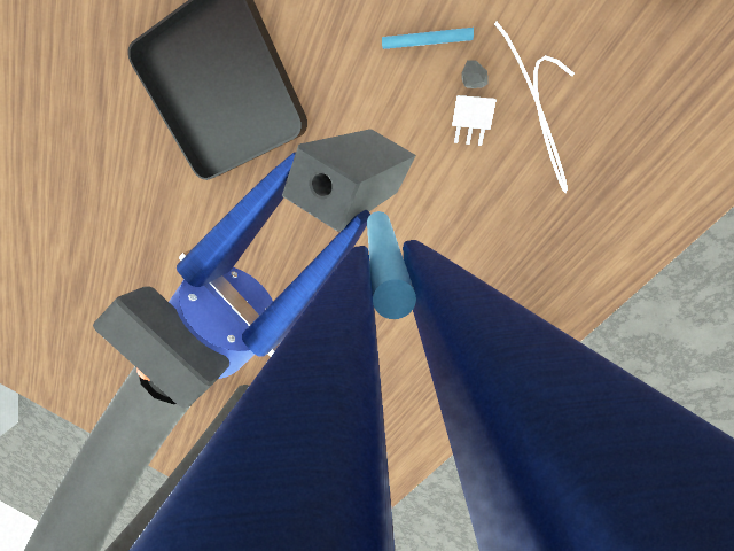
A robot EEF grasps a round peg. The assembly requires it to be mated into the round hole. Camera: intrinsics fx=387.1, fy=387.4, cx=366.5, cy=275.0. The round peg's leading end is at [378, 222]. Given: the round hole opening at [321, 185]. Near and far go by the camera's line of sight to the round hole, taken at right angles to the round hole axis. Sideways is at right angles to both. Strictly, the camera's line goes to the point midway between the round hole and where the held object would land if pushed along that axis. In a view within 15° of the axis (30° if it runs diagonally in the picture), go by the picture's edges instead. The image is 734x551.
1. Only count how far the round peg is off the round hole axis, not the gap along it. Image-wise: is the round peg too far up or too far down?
Too far down
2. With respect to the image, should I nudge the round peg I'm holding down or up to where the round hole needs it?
up
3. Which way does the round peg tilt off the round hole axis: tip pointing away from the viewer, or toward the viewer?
away
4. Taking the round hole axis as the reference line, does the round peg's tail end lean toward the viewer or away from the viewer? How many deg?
toward, 23°
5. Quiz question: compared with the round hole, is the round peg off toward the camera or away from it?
Toward it
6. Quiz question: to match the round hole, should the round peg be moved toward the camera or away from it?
Away from it
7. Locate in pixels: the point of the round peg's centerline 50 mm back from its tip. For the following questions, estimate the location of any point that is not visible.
[385, 256]
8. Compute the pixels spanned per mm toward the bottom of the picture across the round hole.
2.3
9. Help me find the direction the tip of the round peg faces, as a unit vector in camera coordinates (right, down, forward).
[-0.02, -0.34, 0.94]
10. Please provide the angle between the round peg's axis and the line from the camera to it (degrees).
12°
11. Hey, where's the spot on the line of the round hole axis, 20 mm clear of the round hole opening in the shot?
[297, 195]
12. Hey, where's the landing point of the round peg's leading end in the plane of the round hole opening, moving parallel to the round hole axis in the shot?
[380, 221]
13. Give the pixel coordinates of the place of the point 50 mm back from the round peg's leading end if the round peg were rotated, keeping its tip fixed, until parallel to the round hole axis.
[324, 265]
